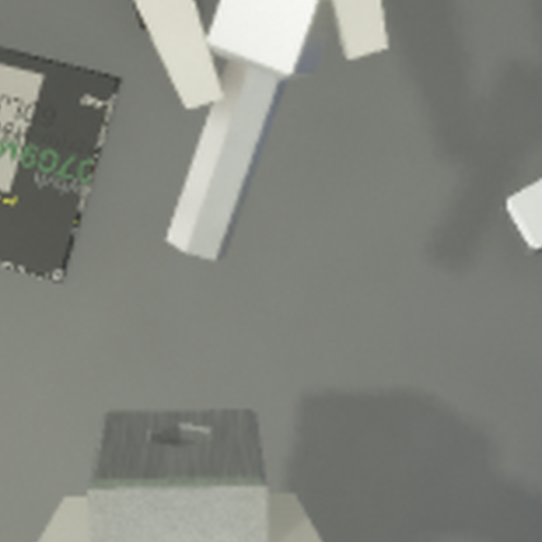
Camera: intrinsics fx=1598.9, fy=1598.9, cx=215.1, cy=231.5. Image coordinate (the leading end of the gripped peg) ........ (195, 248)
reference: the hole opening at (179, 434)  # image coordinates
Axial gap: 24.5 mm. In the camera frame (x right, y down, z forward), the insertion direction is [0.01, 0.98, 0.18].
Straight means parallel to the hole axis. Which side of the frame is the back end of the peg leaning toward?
Right
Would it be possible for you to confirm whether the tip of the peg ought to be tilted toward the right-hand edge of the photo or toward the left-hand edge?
It ought to be tilted toward the right-hand edge.
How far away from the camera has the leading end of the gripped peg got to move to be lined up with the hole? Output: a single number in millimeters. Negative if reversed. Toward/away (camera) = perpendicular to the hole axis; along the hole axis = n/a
9
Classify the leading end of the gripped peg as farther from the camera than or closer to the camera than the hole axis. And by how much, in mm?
closer, 9 mm
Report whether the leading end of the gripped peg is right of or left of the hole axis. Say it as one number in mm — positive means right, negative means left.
2
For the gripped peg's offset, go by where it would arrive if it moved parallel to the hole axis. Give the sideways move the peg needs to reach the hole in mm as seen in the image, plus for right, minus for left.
-2 mm
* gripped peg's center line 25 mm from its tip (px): (269, 36)
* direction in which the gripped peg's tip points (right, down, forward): [-0.32, 0.92, 0.23]
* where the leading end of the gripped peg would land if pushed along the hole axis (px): (199, 458)
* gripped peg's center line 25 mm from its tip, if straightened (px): (192, 23)
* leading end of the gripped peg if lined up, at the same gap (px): (175, 234)
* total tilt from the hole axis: 20°
